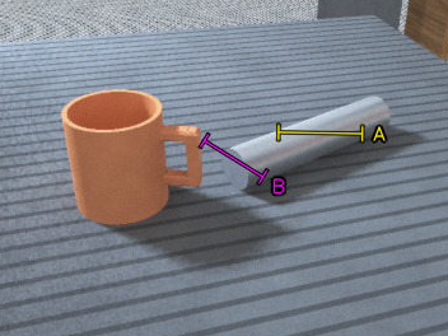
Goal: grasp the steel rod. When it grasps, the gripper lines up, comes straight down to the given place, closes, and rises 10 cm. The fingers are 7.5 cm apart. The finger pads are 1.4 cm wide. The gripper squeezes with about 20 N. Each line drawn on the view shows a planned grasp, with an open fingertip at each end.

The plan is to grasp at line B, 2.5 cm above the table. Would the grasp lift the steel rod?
No.
